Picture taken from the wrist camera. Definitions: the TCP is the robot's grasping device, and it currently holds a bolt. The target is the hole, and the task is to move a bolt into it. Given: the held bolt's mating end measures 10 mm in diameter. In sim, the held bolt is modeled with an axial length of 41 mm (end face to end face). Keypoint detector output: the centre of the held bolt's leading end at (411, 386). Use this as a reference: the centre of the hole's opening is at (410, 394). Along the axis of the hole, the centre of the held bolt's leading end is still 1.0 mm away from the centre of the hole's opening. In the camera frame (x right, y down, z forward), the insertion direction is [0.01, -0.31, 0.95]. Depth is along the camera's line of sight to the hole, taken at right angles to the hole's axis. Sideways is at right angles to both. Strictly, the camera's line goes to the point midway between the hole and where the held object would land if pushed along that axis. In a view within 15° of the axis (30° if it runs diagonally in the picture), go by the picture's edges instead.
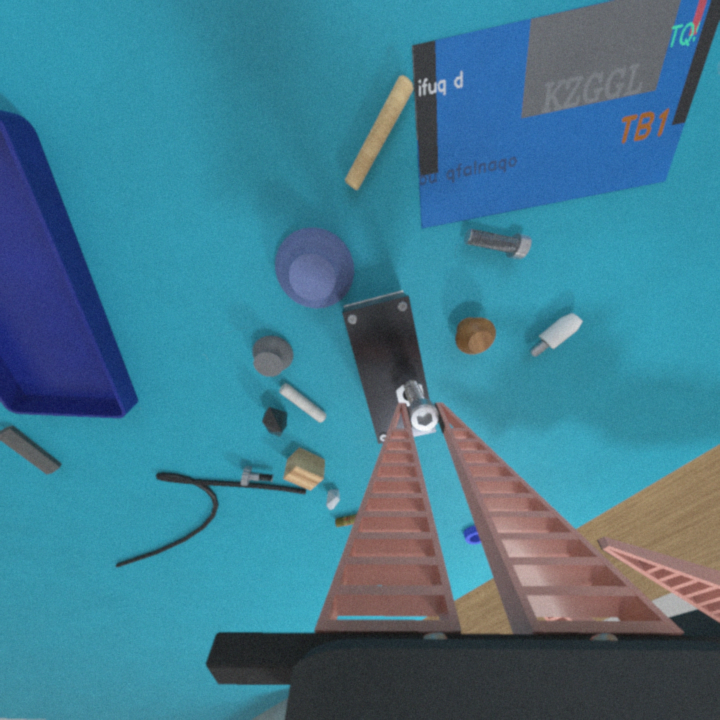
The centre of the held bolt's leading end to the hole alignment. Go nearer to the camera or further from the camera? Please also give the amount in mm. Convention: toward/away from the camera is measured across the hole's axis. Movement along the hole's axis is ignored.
further, 5.4 mm
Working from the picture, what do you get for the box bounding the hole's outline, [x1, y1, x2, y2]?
[402, 387, 418, 401]
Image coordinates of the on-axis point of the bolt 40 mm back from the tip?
(424, 417)
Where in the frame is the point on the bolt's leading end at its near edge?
(408, 380)
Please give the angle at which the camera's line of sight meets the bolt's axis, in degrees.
25 degrees
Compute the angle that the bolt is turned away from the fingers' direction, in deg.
9 degrees
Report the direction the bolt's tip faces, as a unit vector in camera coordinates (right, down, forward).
[0.01, -0.31, 0.95]
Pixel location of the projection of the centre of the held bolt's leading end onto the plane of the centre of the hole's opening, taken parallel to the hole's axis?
(411, 386)
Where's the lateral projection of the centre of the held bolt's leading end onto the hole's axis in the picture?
(410, 395)
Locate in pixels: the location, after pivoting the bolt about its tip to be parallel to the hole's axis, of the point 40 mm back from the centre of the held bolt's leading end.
(424, 417)
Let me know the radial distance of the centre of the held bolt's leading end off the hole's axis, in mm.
5.9 mm
